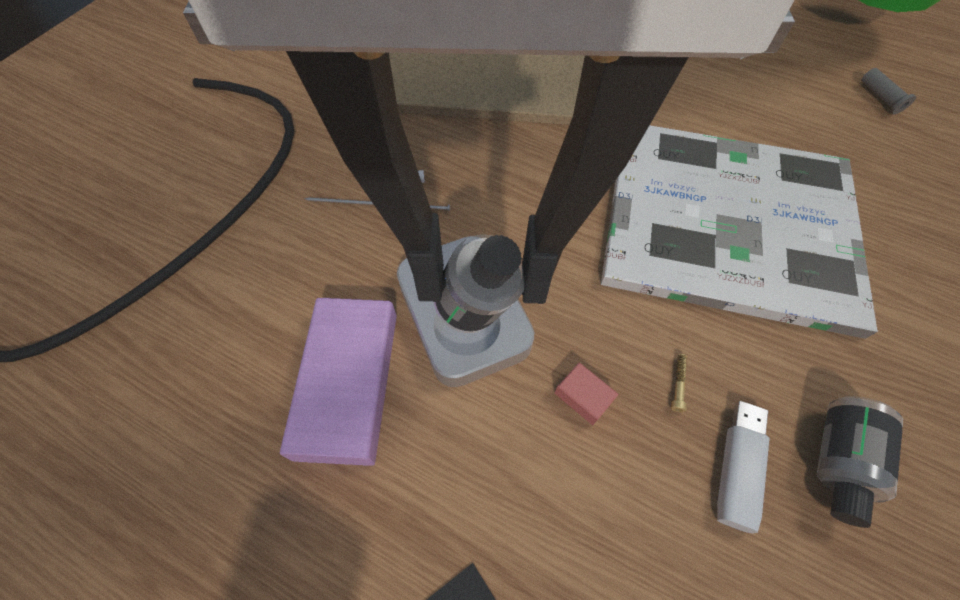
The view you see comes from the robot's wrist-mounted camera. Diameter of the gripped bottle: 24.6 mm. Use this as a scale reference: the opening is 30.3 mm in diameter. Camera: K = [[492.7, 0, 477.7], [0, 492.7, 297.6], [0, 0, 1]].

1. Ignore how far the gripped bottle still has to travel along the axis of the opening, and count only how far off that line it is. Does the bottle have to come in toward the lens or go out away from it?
out

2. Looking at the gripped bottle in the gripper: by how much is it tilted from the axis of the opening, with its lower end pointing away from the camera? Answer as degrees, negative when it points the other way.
12.4

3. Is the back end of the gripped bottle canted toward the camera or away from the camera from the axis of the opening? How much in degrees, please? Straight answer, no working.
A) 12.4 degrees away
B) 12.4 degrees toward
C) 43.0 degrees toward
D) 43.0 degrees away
B

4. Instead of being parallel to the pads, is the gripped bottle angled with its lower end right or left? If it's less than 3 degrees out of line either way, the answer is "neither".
left

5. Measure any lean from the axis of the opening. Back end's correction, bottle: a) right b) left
b

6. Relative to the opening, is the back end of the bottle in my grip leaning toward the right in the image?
Yes
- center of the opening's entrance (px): (467, 324)
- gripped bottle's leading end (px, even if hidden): (466, 301)
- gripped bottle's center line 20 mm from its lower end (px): (478, 284)
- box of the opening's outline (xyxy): [433, 295, 500, 355]
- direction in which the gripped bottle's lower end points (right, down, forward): [-0.23, 0.28, 0.93]
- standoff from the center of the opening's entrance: 42 mm
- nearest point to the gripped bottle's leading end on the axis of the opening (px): (465, 276)
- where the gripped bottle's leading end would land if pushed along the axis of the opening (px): (467, 346)
